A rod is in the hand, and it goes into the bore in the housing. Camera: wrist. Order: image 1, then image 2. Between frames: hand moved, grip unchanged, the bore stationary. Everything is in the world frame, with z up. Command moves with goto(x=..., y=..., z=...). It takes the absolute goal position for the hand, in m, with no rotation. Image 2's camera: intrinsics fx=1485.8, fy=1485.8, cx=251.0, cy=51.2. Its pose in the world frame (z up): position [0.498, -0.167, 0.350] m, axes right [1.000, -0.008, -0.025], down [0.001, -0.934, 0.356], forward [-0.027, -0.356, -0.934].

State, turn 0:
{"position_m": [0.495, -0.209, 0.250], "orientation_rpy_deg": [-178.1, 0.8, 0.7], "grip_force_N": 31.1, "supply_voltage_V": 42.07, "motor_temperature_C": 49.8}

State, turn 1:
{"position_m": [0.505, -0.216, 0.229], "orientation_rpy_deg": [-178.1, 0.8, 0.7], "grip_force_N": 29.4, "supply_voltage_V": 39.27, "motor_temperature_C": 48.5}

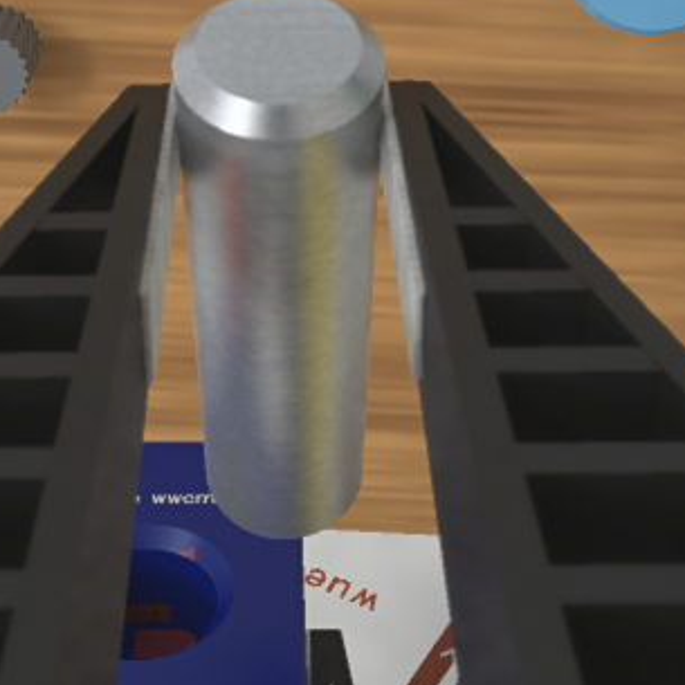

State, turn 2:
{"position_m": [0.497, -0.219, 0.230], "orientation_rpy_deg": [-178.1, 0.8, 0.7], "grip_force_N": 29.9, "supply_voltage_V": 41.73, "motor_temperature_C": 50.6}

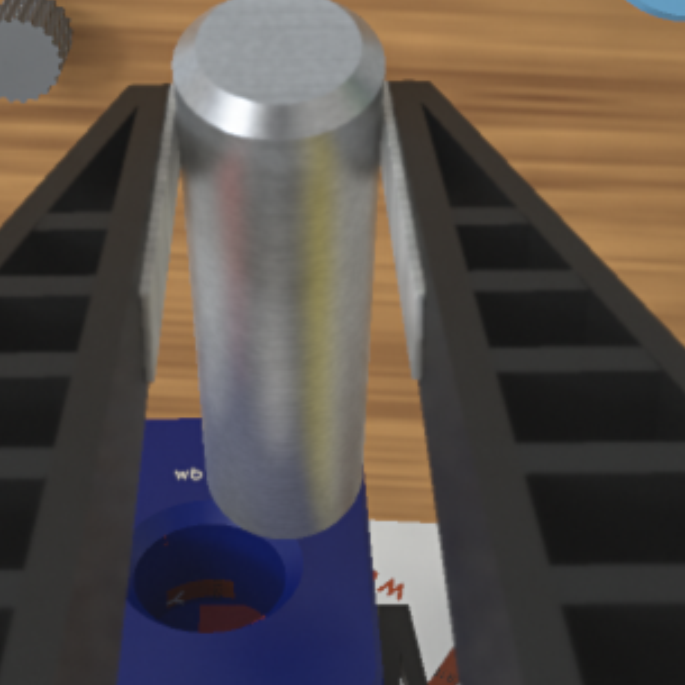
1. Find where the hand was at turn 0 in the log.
[0.495, -0.209, 0.250]
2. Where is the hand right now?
[0.497, -0.219, 0.230]
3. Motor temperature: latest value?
50.6 C
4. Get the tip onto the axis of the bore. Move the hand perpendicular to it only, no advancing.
goto(x=0.488, y=-0.219, z=0.230)
